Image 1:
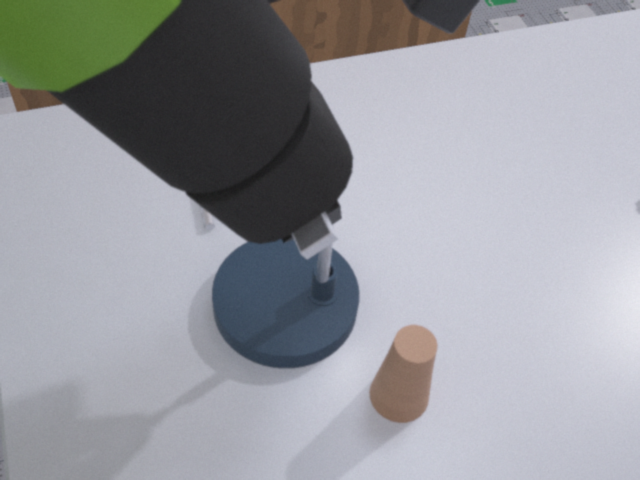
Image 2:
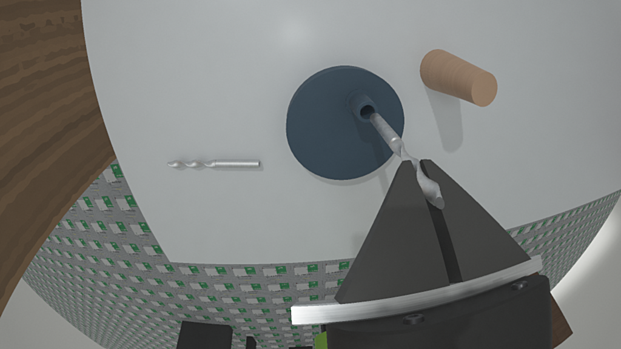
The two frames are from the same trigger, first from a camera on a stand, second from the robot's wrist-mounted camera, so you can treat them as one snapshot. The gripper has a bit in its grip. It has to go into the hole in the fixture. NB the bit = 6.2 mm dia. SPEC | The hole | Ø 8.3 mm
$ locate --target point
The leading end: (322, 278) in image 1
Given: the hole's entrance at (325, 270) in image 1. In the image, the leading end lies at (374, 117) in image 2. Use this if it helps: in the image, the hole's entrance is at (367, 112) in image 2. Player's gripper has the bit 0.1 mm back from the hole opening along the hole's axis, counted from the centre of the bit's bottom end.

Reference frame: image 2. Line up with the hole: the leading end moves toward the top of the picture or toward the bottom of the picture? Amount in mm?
up, 3 mm
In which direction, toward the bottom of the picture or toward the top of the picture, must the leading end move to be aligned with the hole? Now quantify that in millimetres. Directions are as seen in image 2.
up, 3 mm
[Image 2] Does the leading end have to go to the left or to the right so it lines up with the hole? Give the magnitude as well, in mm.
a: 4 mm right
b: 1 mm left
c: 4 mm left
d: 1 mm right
c
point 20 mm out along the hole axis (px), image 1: (328, 246)
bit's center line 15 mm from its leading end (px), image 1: (324, 260)
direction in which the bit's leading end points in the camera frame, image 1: [-0.07, 0.61, 0.79]
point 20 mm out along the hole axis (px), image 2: (379, 126)
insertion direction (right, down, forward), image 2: [-0.06, -0.54, 0.84]
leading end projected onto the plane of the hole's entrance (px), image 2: (374, 117)
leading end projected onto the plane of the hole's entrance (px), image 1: (322, 278)
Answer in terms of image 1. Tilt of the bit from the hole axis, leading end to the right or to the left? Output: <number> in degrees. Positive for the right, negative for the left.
0
